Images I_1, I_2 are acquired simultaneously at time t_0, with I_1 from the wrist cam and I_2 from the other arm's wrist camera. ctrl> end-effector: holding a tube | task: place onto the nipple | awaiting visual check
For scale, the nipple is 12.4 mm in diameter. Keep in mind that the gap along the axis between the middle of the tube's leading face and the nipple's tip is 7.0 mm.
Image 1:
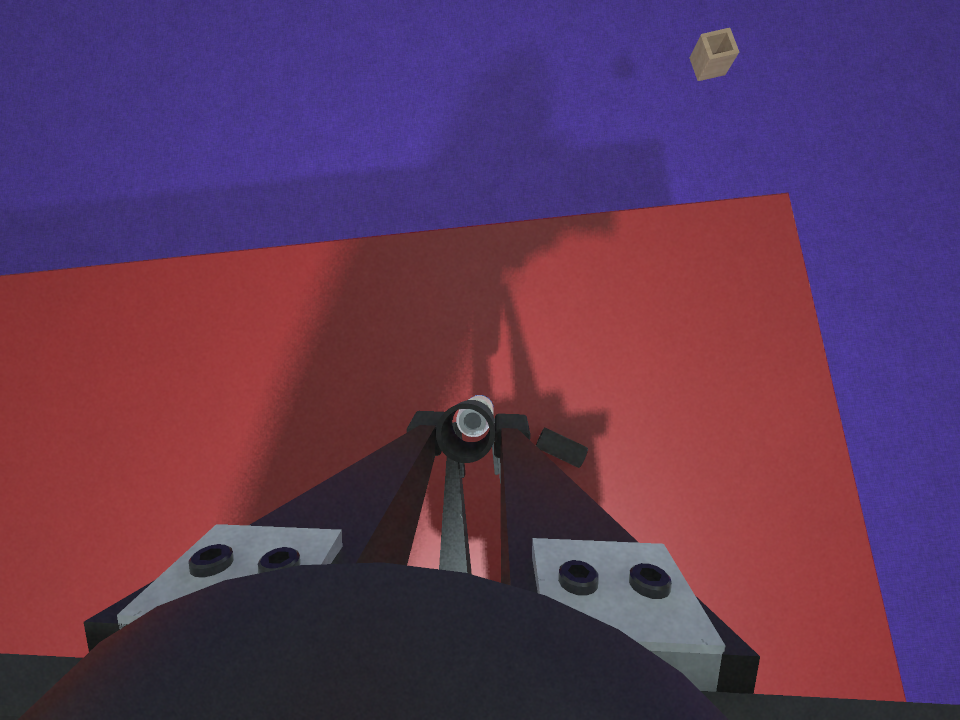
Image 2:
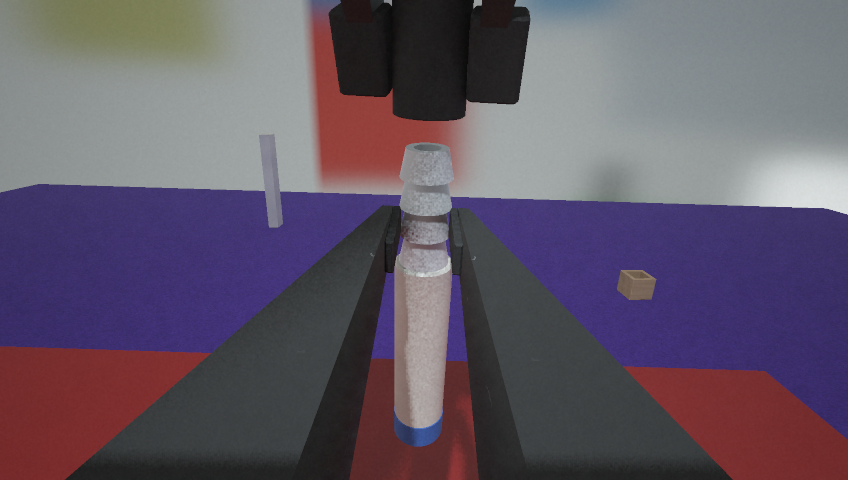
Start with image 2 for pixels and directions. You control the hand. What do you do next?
It's lined up and straight, so guide it straight on.
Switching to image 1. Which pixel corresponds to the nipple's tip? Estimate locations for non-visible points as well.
(472, 421)
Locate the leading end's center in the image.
(471, 422)
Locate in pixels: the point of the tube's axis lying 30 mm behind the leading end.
(466, 432)
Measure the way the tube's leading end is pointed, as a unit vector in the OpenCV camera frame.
[0.03, 0.06, 1.00]
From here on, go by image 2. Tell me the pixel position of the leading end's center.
(428, 114)
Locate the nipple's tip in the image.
(427, 147)
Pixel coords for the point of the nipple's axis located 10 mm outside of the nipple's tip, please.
(429, 100)
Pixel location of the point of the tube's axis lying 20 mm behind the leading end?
(432, 6)
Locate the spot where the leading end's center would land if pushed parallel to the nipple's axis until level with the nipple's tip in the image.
(427, 147)
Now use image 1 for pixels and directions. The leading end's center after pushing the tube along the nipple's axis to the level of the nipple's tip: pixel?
(472, 421)
